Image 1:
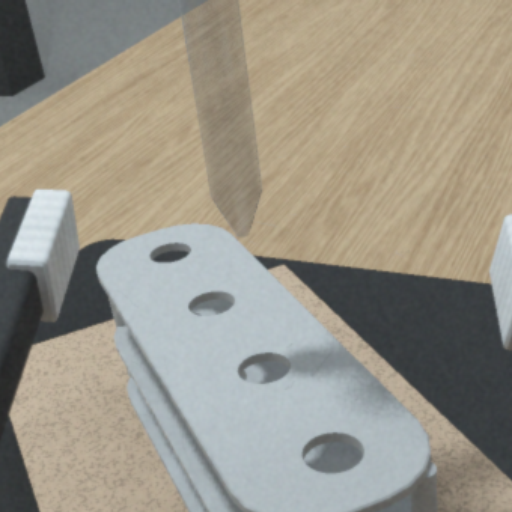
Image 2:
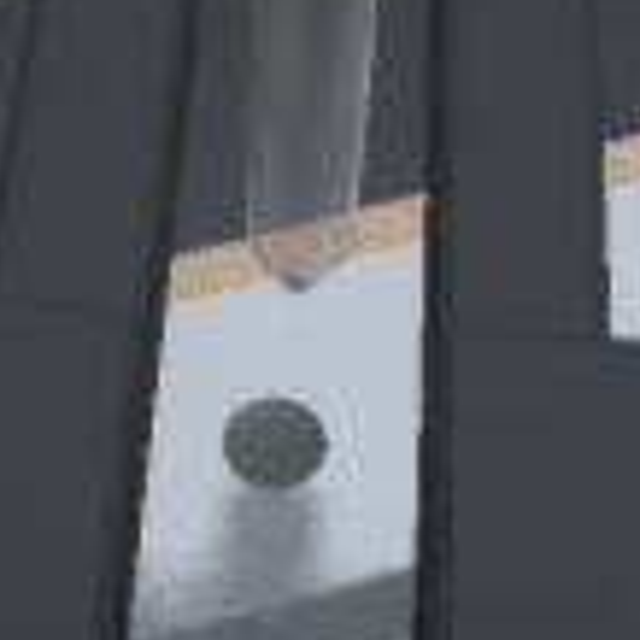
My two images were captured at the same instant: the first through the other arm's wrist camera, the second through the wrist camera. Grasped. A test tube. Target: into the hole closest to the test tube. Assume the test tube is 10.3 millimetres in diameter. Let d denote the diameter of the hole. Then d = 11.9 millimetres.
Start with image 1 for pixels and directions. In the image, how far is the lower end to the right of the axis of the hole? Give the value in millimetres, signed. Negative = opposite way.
-0.4
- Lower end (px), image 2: (296, 283)
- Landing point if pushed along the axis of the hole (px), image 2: (285, 439)
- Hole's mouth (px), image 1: (264, 367)
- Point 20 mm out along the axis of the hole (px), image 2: (280, 351)
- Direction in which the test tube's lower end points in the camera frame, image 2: [-0.01, 0.69, 0.72]
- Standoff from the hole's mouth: 32.5 mm
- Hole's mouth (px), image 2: (275, 442)
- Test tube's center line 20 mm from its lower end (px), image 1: (228, 139)
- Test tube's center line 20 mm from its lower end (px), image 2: (304, 164)
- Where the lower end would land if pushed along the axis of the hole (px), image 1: (261, 365)
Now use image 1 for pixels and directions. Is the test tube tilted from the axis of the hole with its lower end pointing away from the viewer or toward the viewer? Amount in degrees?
0°
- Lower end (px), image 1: (242, 234)
